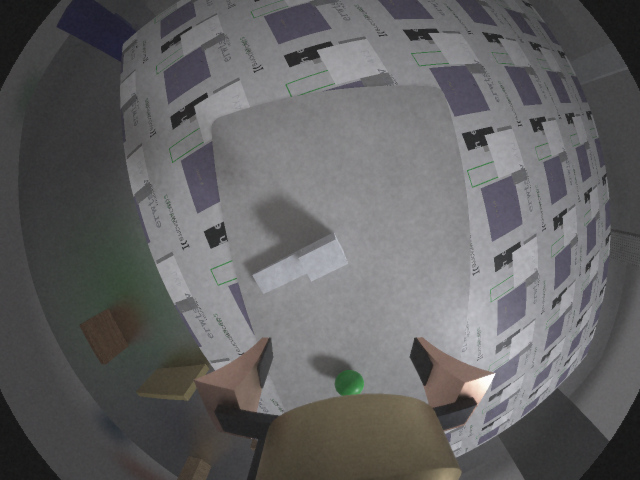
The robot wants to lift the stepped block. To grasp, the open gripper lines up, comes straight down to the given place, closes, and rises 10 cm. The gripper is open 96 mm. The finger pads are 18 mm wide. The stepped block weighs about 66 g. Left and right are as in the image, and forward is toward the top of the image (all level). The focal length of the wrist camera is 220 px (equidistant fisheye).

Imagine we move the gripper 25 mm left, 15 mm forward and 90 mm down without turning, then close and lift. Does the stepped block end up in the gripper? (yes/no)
no

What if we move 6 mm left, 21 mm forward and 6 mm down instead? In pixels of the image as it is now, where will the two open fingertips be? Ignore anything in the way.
[263, 316] and [406, 318]

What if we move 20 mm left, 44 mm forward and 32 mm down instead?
[251, 271] and [380, 274]

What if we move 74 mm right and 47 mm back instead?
[374, 392] and [473, 375]

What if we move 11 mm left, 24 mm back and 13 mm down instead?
[265, 360] and [388, 362]
